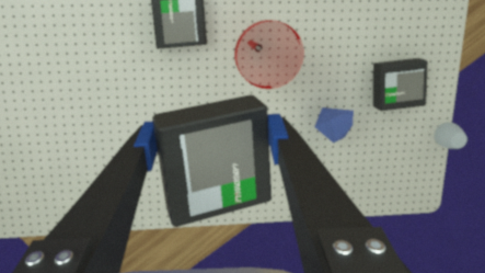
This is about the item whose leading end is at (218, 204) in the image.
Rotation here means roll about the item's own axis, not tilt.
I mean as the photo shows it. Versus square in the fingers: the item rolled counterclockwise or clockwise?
Counterclockwise
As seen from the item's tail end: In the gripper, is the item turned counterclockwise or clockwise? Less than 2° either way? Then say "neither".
Counterclockwise
